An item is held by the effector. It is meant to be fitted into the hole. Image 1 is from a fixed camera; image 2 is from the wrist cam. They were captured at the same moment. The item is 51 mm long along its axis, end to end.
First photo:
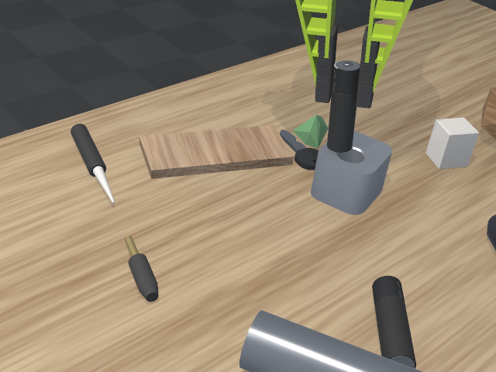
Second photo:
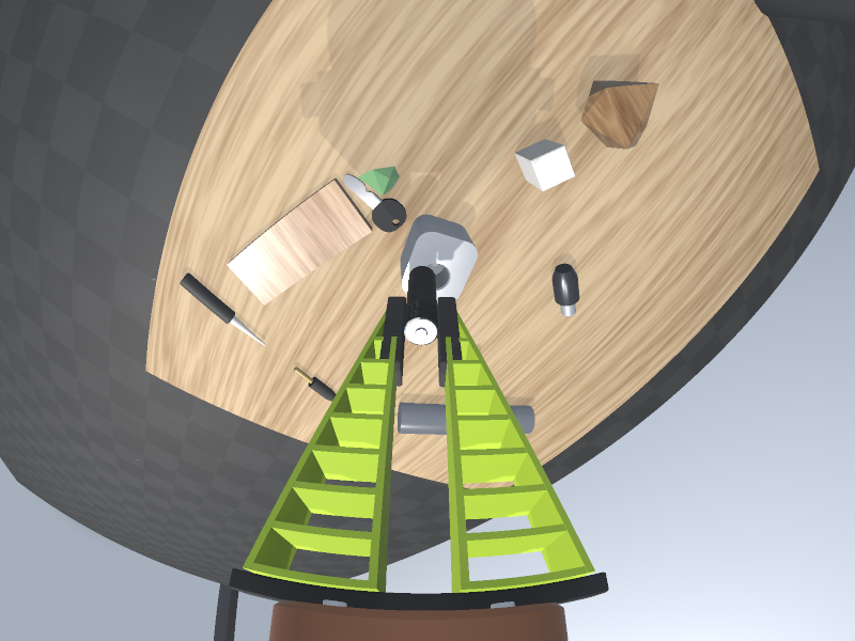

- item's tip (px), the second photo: (422, 277)
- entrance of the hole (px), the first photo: (351, 154)
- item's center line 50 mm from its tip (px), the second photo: (421, 332)
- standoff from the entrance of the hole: 2.5 mm
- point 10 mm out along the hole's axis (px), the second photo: (437, 286)
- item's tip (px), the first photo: (339, 146)
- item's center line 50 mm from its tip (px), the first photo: (347, 65)
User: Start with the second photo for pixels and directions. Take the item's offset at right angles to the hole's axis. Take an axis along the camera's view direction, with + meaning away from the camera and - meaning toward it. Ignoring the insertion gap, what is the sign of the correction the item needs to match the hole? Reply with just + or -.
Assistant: +
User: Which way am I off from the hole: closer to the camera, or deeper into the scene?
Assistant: Closer to the camera.
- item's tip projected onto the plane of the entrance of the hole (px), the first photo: (338, 150)
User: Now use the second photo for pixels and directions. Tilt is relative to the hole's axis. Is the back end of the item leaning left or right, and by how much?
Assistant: Left, 5°
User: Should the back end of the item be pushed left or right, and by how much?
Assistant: Right, 5°
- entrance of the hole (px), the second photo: (435, 277)
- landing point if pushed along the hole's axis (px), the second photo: (421, 275)
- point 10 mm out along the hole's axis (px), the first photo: (354, 139)
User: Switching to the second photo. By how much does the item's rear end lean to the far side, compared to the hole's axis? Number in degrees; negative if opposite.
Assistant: -3
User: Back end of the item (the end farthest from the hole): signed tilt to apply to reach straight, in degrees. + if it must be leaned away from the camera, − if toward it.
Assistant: 3°
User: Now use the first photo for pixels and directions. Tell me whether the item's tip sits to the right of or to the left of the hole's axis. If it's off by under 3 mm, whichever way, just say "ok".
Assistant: left
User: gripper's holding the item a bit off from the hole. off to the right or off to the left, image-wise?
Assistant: to the left
